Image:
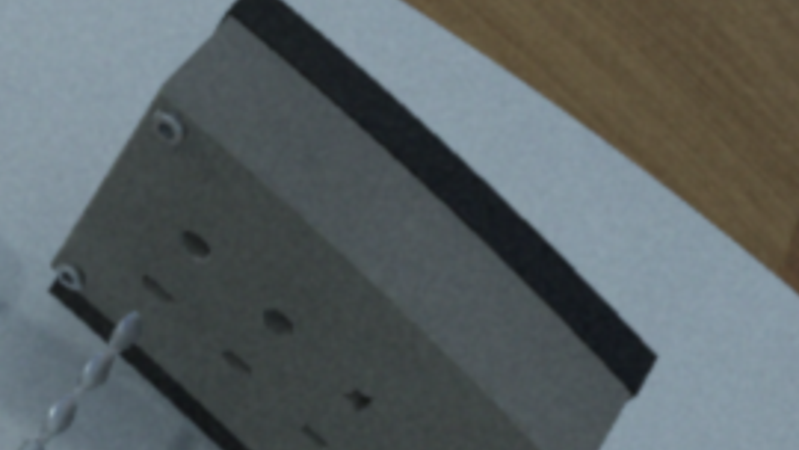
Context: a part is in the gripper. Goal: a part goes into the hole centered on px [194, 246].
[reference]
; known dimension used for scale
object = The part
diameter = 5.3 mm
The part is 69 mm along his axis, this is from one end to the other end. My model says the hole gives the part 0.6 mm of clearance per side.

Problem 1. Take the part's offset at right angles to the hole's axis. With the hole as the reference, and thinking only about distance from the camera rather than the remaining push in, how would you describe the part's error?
Further from the camera than the target

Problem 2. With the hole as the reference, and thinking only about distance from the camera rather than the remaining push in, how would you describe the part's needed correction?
Closer to the camera

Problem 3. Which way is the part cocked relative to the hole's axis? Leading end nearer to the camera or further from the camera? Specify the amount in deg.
further, 1°

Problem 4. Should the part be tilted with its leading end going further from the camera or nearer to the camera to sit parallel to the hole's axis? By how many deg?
nearer, 1°

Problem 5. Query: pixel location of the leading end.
(138, 320)

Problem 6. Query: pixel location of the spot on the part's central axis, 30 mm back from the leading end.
(60, 418)

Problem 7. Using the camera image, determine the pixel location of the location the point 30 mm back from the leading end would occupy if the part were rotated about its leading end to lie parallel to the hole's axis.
(53, 414)

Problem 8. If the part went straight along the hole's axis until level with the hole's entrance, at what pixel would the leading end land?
(150, 306)

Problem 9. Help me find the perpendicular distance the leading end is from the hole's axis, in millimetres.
26.6 mm
